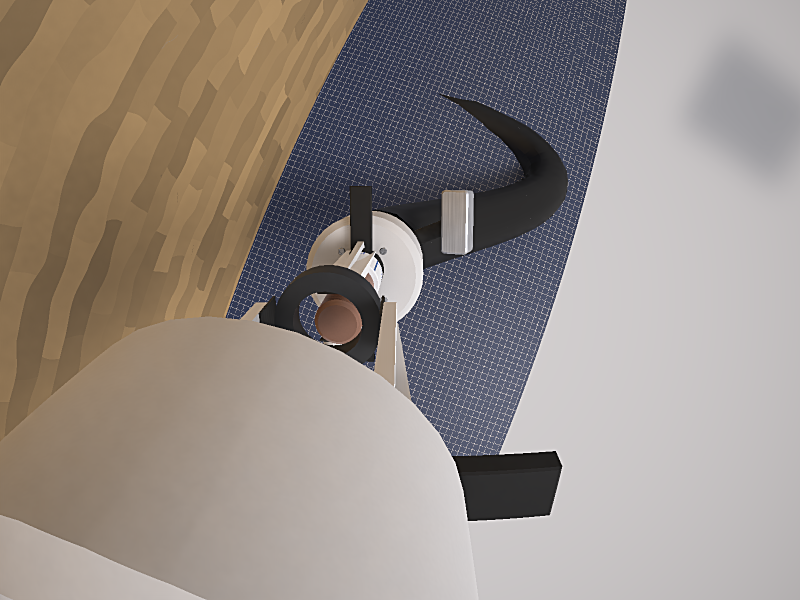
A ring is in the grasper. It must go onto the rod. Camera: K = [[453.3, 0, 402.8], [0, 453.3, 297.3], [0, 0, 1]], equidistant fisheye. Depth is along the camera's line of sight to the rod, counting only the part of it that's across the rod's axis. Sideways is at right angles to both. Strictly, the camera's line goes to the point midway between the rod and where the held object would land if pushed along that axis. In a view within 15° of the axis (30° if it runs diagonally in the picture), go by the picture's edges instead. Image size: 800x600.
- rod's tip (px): [337, 323]
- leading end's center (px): [331, 314]
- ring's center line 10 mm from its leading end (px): [327, 324]
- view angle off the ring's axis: 23°
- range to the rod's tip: 21.2 cm
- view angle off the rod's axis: 25°
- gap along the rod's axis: 25.0 mm
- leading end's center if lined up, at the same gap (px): [326, 346]
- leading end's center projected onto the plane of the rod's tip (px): [341, 294]
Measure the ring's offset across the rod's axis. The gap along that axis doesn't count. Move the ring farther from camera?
Yes
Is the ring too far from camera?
No
